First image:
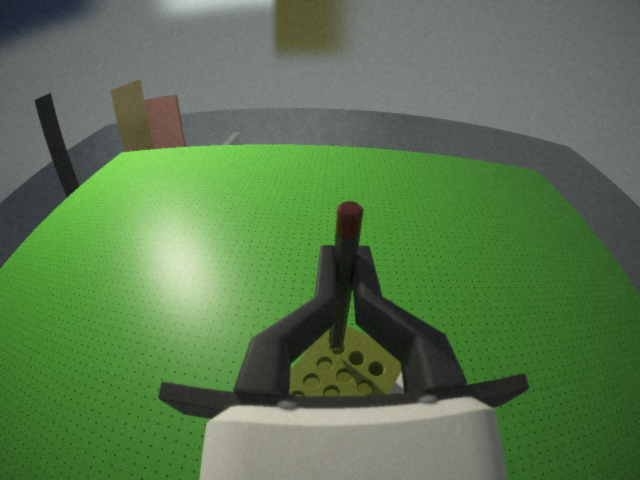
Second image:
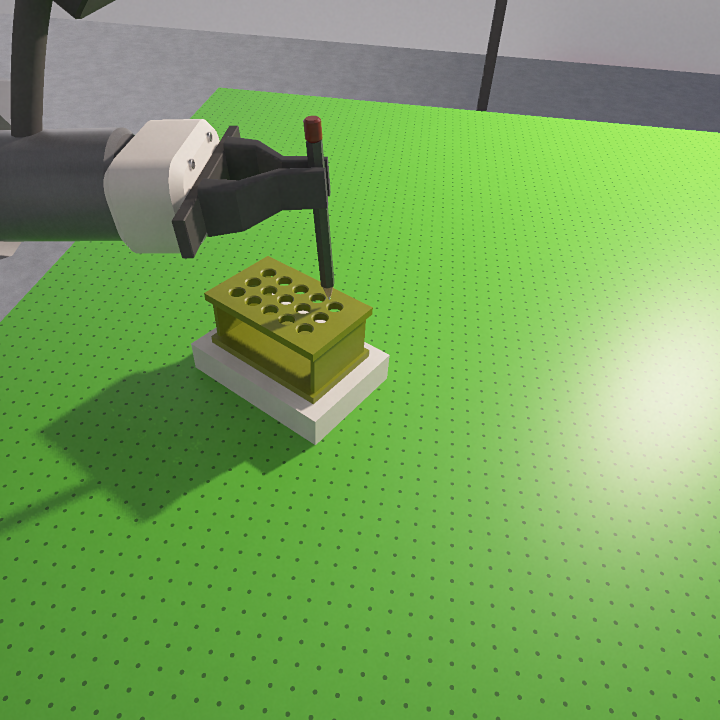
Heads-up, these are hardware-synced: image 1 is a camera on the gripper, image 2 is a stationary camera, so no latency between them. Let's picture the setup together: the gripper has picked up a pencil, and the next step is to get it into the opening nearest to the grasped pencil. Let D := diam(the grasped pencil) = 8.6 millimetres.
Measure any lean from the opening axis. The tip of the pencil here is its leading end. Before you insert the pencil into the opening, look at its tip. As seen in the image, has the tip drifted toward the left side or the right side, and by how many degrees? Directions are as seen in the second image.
The right side, 5 degrees
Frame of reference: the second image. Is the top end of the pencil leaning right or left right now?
Left
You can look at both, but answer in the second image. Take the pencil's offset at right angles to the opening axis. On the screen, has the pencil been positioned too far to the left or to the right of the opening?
It has been positioned too far to the left.
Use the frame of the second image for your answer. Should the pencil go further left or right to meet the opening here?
right
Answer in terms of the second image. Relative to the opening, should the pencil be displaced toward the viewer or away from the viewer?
Toward the viewer
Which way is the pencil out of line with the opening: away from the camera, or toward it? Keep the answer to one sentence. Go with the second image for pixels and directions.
It is out of line away from the camera.
